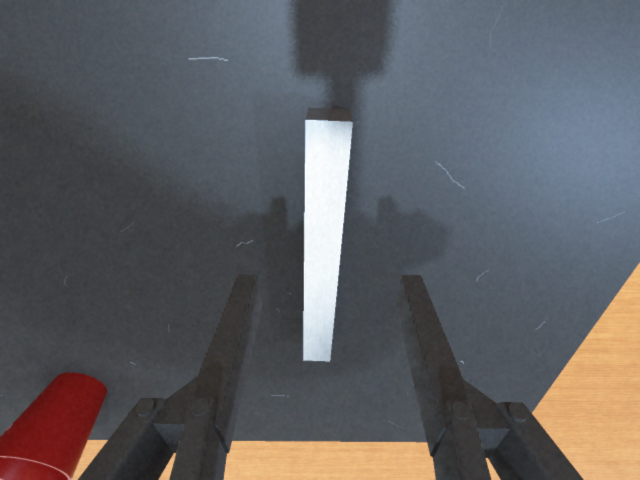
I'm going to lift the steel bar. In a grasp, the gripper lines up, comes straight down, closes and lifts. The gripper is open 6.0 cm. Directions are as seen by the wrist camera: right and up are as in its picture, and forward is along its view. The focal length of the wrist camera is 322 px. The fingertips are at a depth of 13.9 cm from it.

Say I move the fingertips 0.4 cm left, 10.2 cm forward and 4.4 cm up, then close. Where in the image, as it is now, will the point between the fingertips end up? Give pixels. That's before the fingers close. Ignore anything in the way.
[319, 211]

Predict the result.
It swings in the fingers, since they grip too far from its center of mass.
